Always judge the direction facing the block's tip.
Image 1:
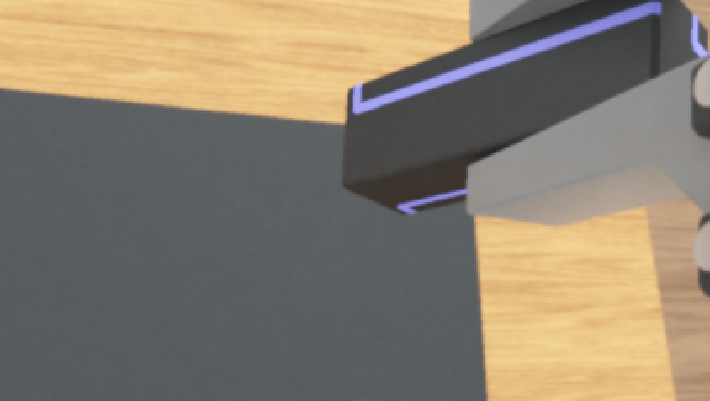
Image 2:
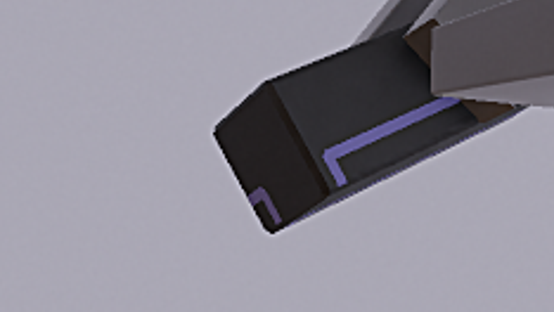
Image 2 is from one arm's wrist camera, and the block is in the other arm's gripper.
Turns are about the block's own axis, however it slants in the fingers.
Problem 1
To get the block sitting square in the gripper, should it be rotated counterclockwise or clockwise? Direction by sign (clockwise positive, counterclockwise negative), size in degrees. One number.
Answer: 5

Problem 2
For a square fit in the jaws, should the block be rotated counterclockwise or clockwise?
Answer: Clockwise
